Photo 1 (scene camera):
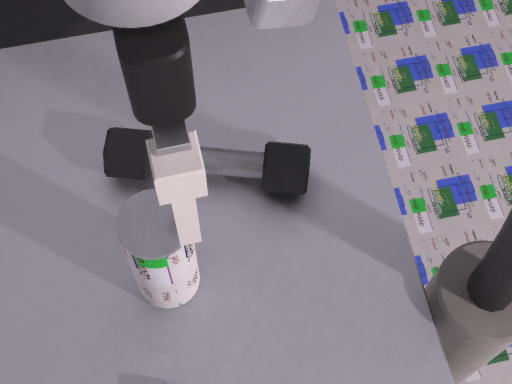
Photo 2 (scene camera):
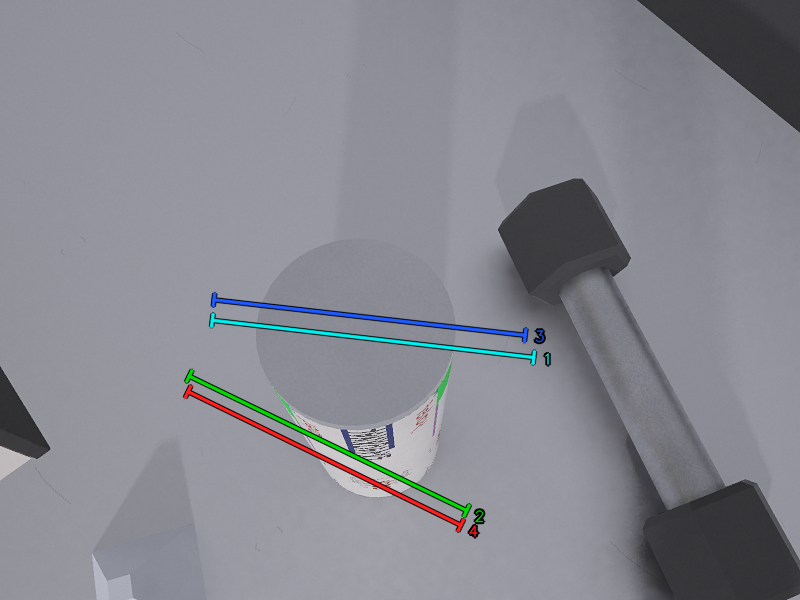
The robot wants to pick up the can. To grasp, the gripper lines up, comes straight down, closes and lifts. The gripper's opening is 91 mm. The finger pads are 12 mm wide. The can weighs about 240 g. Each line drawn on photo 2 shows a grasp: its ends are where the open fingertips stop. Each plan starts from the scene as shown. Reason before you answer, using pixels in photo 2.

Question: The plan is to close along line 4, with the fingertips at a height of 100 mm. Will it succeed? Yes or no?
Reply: Open fingertips: (188, 391) and (460, 525)
Way in: clear.
The fingers overlap it by 34 mm from their tips.
They only catch its edge, so the first finger pushes it aside.
Answer: No

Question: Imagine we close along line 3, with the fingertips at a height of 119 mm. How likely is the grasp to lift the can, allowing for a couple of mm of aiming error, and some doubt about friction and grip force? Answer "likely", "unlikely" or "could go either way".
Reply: Open fingertips: (214, 299) and (525, 335)
Way in: clear.
The fingers overlap it by 15 mm from their tips.
Width at the pads: 51 mm
Once gripped, the pads press on it about 5° from head-on.
Weight: about 240 g
Center of mass: (369, 395), 9 mm horizontally from the middle of where it's gripped
The pads can hold that.
Answer: likely

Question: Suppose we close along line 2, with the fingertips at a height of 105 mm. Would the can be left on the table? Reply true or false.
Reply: Open fingertips: (189, 376) and (466, 510)
Way in: clear.
The fingers overlap it by 29 mm from their tips.
They meet a corner or a slope.
That's too steep for friction to hold.
Answer: true
